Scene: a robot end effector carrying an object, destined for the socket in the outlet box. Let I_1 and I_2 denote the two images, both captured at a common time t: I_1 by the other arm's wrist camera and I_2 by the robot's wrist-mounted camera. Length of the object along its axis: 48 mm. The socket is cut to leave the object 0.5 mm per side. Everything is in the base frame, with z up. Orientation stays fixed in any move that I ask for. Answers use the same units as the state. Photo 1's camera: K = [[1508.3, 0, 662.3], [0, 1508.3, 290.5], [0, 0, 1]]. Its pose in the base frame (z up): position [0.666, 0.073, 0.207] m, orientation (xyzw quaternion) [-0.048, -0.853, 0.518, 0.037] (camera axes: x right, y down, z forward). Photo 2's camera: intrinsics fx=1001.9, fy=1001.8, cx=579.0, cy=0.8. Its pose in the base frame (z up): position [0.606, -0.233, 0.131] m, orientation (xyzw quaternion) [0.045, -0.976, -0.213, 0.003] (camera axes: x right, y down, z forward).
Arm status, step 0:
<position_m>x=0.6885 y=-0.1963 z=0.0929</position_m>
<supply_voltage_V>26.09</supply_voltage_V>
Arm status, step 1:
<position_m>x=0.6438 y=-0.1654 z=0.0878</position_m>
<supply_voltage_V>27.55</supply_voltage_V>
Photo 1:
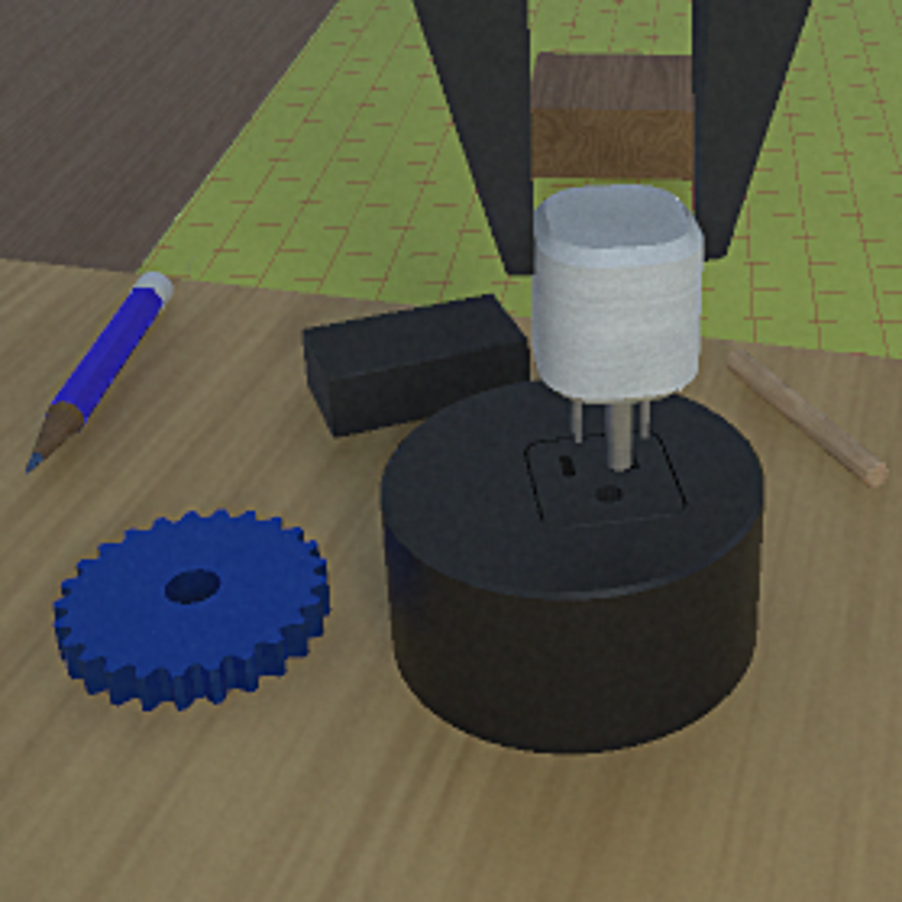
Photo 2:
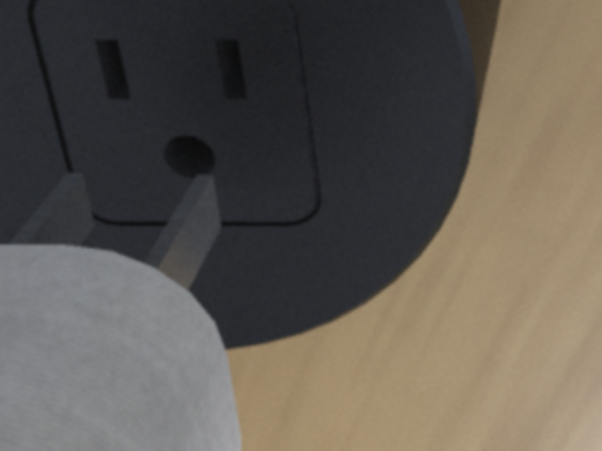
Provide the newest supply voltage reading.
27.55 V

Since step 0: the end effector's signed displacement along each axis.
x=-0.0447 y=0.0309 z=-0.0051

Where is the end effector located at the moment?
x=0.6438 y=-0.1654 z=0.0878

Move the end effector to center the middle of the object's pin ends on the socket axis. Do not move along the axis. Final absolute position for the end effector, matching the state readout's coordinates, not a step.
x=0.6451 y=-0.1733 z=0.0878
